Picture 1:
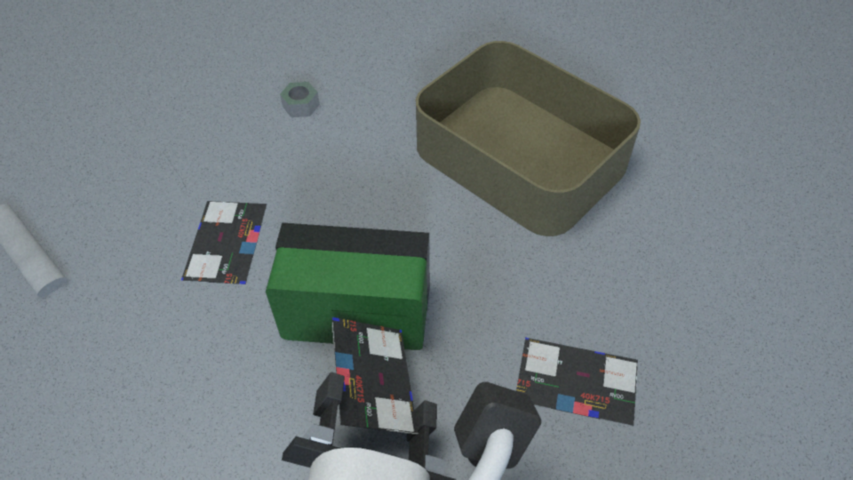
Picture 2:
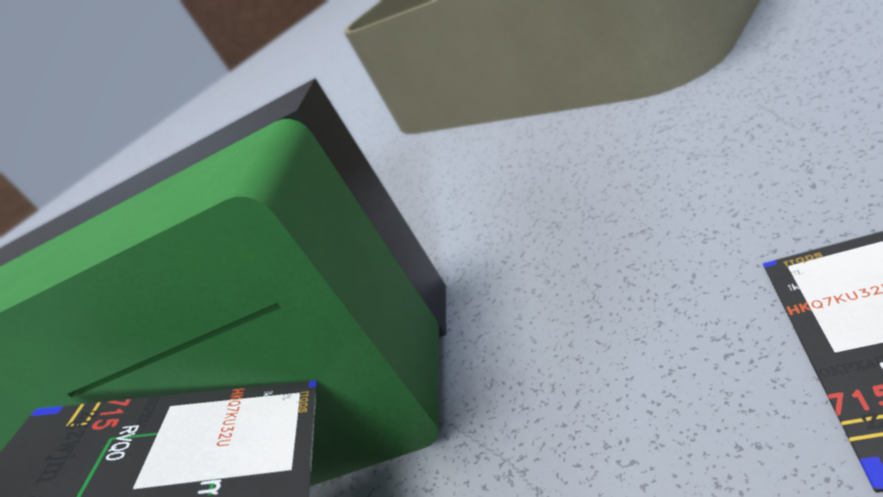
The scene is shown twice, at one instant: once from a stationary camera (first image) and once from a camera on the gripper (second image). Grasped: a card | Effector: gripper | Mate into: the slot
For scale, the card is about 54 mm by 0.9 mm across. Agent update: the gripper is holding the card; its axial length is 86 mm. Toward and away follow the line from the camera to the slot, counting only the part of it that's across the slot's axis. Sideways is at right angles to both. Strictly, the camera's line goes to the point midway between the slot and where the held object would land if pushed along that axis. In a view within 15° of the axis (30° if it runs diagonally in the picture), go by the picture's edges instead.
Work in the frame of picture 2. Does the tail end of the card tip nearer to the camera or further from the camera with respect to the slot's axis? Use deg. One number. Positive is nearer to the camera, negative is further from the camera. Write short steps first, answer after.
If it were straight, the card would be seen about 51° from end-on
It's seen about 35° from end-on
Its tail end leans 51 - 35 = 16° nearer to the camera, so its tip points further from the camera
=> 16
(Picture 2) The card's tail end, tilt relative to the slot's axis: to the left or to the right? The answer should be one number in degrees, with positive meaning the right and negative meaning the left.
1
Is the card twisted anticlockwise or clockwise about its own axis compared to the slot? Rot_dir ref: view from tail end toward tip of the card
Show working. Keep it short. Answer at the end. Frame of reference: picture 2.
Across its tip, its midline runs from (43, 409) to (309, 382)
Matched to the slot, that would run from (72, 456) to (290, 334)
So it's rolled about 27° clockwise
=> clockwise
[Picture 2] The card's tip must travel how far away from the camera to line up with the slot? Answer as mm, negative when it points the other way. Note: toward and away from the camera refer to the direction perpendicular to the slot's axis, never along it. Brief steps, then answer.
Picture 2: tip at (180, 395), slot at (168, 353)
Picture 1: tip at (367, 324), slot at (369, 313)
Let g be the gap along the axis, d the offset away from picture 2's camera, and s the offset to the right in picture 2
s ≈ 5.9 mm
In picture 2 it looks 6.6 mm out along the axis: 0.75 g + 0.66 d - 0.02 s = 6.6
In picture 1 it looks -0.1 mm across the axis (right is positive): -0.77 d + 0.64 s = -0.1
Solving: g = 4.5 mm, d = 5.0 mm
=> -5.0
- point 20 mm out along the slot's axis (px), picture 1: (365, 337)
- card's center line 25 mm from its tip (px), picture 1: (370, 352)
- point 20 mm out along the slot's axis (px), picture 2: (123, 433)
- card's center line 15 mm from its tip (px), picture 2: (159, 443)
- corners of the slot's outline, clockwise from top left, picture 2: (70, 392), (273, 304), (277, 309), (74, 396)
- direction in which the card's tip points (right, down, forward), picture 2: [-0.16, -0.34, 0.93]
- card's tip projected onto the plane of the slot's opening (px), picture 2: (188, 379)
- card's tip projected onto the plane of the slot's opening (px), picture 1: (368, 318)
